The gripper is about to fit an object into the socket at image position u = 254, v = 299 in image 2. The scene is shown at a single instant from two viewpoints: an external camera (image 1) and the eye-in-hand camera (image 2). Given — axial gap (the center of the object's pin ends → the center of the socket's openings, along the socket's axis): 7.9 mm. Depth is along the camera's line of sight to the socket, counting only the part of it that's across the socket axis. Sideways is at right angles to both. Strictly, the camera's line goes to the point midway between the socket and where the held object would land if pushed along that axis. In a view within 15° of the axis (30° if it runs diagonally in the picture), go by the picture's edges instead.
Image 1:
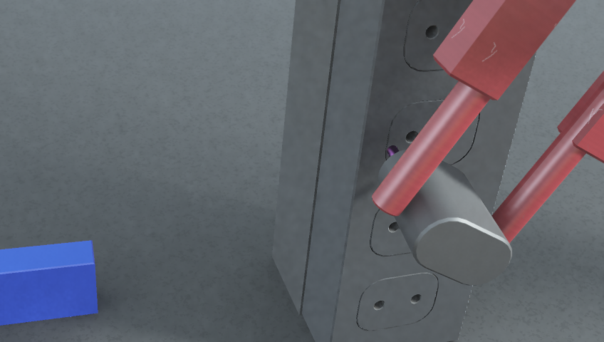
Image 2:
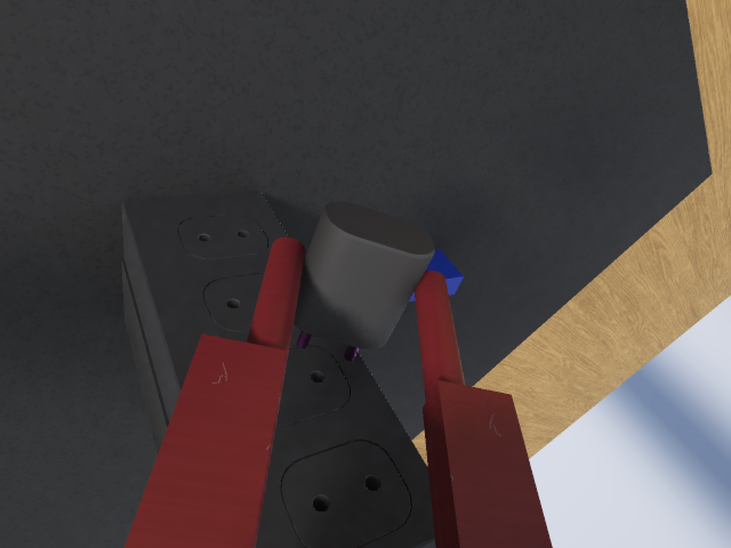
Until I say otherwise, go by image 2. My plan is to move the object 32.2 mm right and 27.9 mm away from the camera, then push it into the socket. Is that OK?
Not yet. That move goes the wrong way. Swing the object's tail end 6 degrees left and 4 degrees towards the camera, pivoting on its tip. Turn it 29 degrees counterclockwise, as seen from its tail end. Shift the object 32.2 mm left and 27.9 mm away from the camera. Then guide it straight in.
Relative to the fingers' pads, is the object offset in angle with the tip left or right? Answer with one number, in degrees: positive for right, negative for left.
-5
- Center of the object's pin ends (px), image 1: (409, 158)
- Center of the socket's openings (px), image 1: (414, 224)
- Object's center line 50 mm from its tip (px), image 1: (454, 237)
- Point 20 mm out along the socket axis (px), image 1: (434, 253)
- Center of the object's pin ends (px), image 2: (325, 351)
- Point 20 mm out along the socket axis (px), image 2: (260, 264)
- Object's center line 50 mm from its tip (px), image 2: (371, 249)
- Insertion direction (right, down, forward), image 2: [-0.25, 0.75, 0.61]
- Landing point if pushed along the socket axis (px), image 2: (321, 364)
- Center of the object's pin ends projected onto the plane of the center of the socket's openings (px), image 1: (401, 148)
